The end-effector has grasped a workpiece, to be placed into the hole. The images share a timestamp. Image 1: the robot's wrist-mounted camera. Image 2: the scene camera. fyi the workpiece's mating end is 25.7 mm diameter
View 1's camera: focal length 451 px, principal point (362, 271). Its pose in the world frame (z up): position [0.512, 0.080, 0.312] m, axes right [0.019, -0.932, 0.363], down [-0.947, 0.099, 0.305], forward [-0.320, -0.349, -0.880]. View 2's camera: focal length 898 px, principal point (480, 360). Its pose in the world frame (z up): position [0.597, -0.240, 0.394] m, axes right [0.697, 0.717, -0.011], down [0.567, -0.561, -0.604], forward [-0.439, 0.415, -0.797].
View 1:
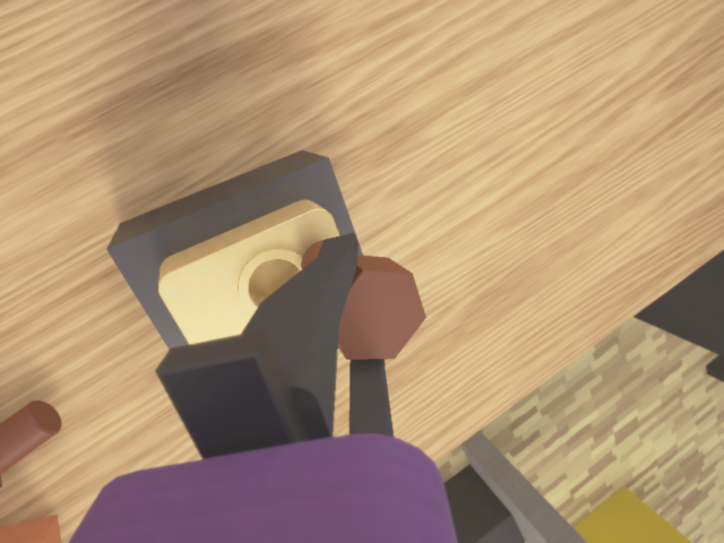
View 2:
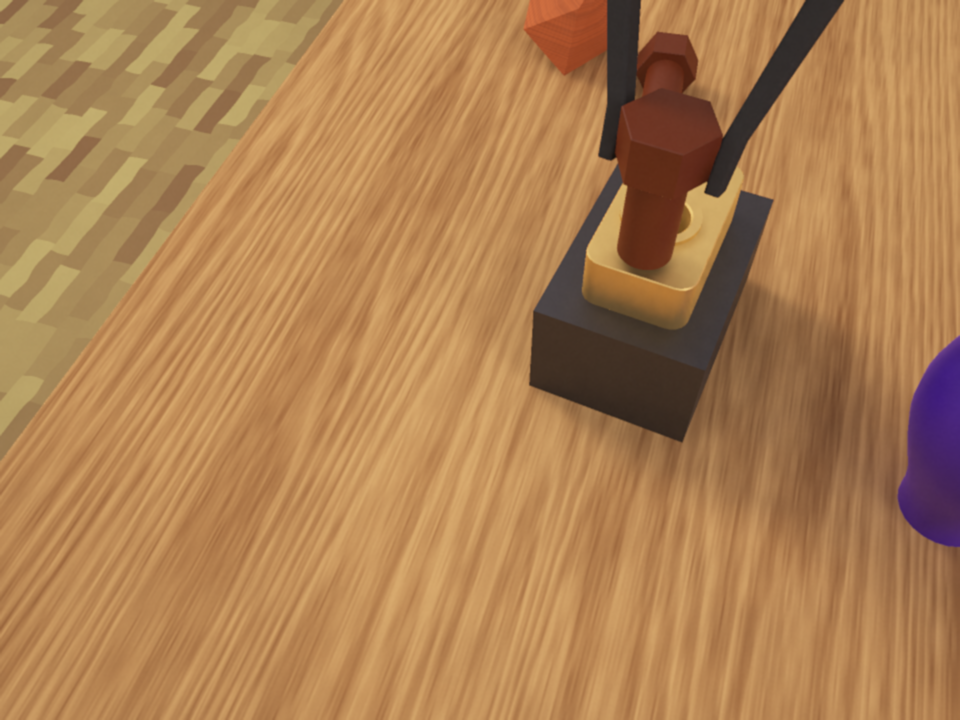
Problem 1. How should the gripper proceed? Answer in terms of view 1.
Shift the workpiece 25.5 mm left and 9.7 mm down in the image. Then slide it straight in.
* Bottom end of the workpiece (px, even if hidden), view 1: (324, 262)
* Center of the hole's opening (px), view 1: (277, 285)
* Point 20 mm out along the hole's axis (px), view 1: (285, 299)
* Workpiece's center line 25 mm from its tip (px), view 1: (339, 277)
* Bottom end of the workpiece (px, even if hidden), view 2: (644, 251)
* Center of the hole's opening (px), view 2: (661, 213)
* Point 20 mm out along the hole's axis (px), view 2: (667, 182)
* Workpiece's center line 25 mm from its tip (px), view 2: (652, 211)
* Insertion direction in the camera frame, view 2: [0.01, 0.60, 0.80]
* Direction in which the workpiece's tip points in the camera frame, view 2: [0.00, 0.60, 0.80]
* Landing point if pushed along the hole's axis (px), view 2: (644, 251)
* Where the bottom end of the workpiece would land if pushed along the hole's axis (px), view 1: (324, 262)
